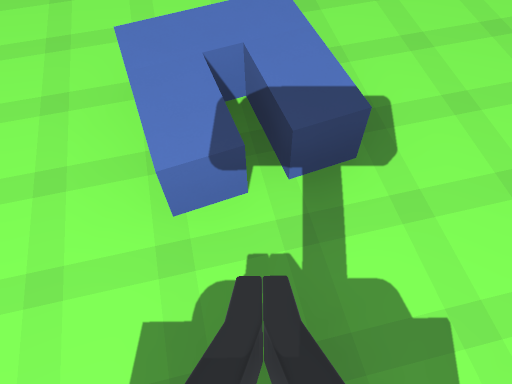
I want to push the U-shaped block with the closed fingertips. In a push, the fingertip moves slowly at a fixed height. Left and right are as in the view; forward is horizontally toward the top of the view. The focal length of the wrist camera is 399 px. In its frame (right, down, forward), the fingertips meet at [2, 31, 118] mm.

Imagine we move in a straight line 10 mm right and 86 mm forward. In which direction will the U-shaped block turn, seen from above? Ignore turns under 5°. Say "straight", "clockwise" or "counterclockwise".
counterclockwise
